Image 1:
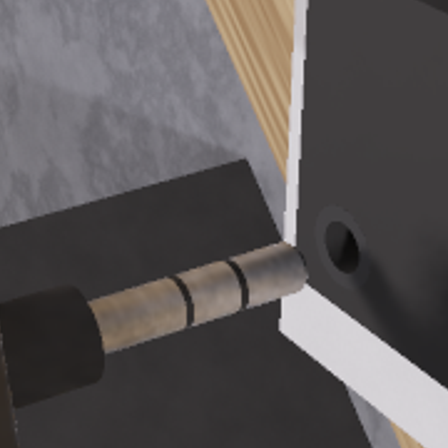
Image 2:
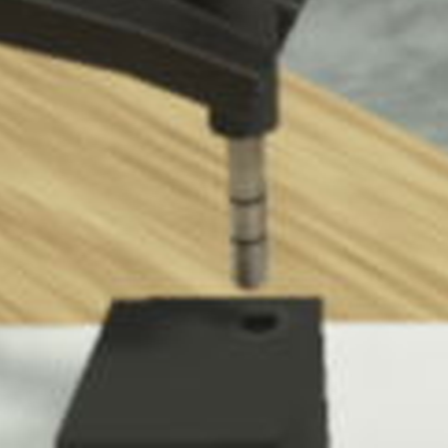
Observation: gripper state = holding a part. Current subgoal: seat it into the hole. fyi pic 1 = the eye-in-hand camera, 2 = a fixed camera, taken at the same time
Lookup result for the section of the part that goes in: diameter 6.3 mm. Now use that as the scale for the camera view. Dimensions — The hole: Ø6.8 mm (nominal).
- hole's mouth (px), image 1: (342, 247)
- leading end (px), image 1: (297, 264)
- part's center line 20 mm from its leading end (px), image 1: (154, 309)
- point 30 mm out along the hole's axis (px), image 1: (134, 312)
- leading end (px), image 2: (250, 284)
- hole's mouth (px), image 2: (260, 323)
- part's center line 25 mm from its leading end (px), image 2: (245, 151)
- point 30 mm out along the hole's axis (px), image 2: (250, 165)
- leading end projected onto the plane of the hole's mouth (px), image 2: (252, 324)
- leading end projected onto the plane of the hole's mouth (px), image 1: (348, 248)
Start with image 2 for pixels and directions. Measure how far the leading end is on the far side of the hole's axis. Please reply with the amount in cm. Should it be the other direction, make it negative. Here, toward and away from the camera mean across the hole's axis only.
-0.01
